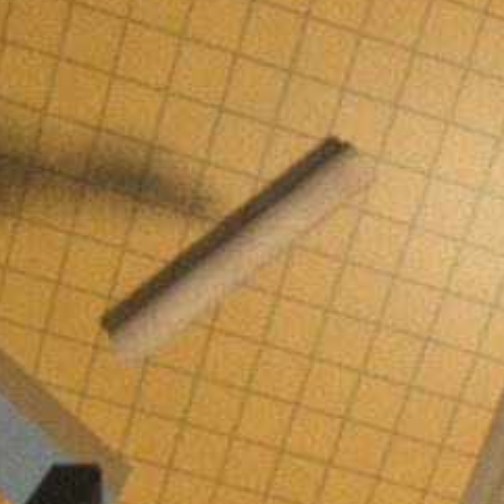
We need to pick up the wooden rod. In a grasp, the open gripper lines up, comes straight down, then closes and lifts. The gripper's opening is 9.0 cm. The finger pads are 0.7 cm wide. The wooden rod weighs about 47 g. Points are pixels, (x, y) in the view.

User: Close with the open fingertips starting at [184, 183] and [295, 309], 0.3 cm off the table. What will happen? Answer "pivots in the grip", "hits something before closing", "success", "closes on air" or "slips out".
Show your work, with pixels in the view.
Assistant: Way in: clear.
The fingers overlap it by 2.2 cm from their tips.
Width at the pads: 2.4 cm
Once gripped, the pads press on it head-on.
Weight: about 47 g
Center of mass: [241, 254], 0.1 cm horizontally from the middle of where it's gripped
The pads can hold that.
Answer: success
